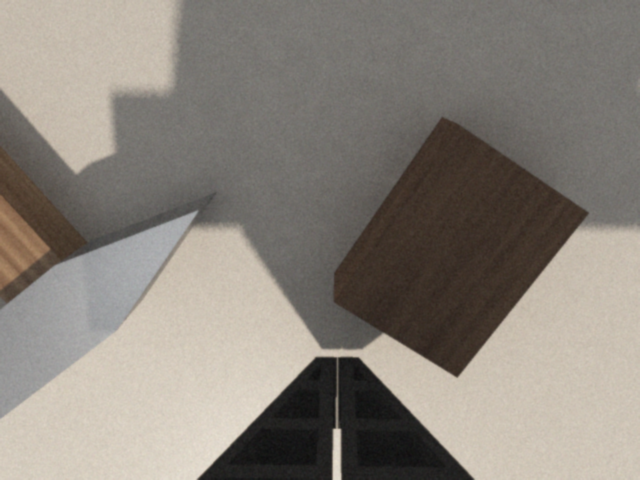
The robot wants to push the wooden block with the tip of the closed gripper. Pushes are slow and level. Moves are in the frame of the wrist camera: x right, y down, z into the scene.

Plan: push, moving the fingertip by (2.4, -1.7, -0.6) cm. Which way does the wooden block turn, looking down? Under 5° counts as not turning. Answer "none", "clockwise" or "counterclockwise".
counterclockwise
